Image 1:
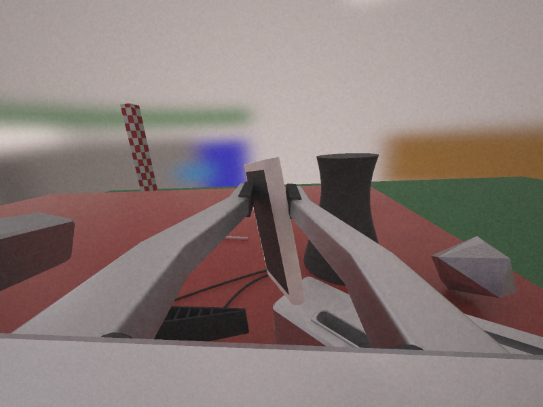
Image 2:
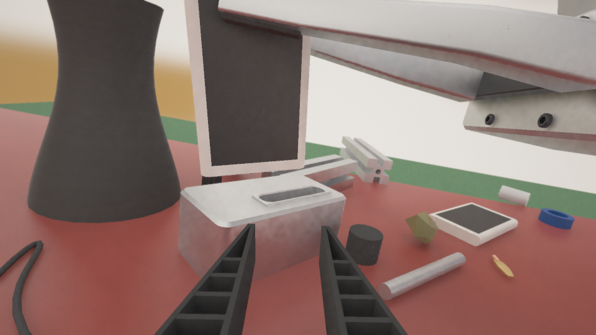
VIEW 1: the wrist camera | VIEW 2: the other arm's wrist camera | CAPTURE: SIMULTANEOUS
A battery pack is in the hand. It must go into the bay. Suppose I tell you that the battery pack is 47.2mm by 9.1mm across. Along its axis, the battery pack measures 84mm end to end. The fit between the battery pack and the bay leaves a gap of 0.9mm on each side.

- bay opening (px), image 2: (294, 192)
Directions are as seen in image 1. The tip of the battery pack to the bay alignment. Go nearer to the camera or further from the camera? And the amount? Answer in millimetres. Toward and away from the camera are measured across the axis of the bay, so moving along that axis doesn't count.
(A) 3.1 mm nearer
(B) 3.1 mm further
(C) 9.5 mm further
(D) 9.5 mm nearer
D
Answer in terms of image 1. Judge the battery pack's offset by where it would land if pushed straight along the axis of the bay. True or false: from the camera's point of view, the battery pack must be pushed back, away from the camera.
False
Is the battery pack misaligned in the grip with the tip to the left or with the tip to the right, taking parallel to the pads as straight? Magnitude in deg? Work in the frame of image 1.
right, 14°
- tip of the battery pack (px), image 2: (254, 168)
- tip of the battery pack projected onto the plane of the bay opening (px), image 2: (249, 215)
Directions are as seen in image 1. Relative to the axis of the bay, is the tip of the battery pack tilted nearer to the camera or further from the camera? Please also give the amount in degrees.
nearer, 4°
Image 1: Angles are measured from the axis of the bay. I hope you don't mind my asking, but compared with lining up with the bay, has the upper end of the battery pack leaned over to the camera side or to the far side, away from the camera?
Far side
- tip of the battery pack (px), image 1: (284, 284)
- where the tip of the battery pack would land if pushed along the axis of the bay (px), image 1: (285, 312)
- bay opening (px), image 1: (352, 333)
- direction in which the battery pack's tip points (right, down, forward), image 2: [-0.05, 0.91, 0.41]
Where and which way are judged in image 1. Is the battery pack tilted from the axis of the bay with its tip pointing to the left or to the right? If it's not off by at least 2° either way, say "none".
right
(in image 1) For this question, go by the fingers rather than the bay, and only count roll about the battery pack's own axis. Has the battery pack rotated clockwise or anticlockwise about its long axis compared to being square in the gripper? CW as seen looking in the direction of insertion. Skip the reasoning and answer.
anticlockwise
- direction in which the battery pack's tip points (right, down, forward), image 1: [0.19, 0.96, 0.19]
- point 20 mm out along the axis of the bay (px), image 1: (354, 307)
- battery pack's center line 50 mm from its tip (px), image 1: (269, 215)
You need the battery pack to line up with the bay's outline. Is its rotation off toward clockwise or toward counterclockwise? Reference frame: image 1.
It's off toward clockwise.
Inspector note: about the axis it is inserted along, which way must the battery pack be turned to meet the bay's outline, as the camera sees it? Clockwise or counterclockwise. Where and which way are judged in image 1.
counterclockwise
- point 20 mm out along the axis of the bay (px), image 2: (299, 161)
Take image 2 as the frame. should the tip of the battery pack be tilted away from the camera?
no
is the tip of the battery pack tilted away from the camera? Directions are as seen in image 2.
yes
